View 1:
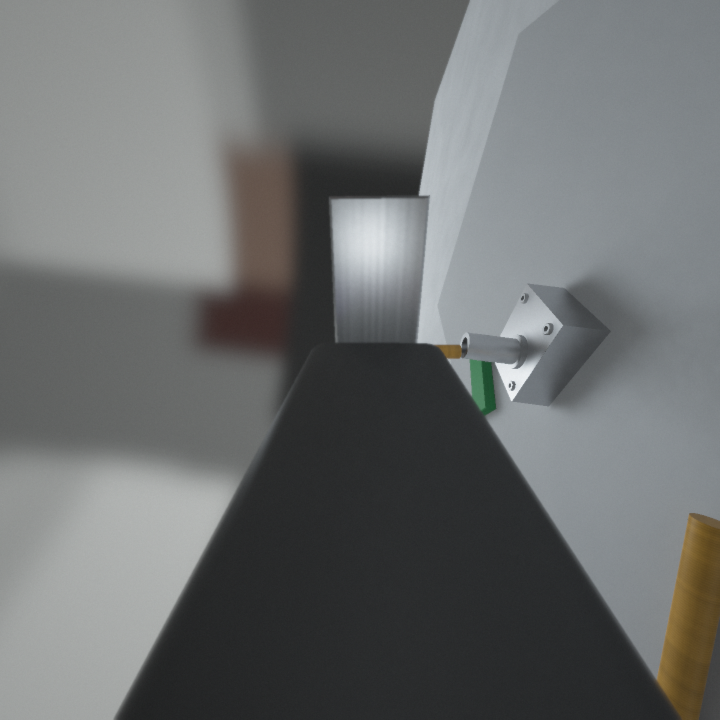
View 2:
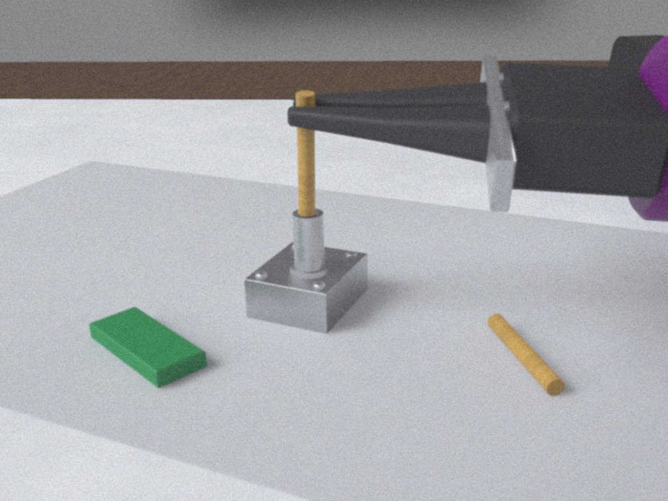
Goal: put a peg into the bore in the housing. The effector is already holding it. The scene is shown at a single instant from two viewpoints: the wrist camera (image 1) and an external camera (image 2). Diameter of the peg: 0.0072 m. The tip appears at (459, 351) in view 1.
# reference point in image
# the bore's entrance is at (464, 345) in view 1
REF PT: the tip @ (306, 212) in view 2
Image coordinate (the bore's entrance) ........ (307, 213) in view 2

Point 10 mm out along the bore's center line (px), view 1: (444, 342)
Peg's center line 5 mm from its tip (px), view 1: (449, 351)
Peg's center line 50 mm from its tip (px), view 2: (305, 95)
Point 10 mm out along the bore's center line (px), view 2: (307, 190)
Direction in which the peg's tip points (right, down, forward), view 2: [-0.01, 0.87, 0.50]
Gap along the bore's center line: 1.7 mm
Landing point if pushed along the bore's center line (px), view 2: (306, 216)
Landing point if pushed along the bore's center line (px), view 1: (462, 352)
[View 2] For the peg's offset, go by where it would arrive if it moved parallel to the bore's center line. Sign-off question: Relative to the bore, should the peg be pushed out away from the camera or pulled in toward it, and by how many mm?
Out away from the camera, 3.5 mm
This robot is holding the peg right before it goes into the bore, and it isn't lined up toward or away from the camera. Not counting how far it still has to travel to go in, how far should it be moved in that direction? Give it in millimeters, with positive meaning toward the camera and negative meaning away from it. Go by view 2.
-3.5 mm
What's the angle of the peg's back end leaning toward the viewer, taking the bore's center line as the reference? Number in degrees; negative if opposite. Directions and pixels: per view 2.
7
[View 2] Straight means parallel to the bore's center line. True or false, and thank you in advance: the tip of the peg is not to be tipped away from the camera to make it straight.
True
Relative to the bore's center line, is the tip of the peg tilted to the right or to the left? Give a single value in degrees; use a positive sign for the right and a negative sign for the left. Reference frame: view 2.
-1
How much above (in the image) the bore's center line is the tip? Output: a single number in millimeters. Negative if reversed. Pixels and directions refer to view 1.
-3.4
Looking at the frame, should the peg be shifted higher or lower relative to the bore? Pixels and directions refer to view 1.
Higher
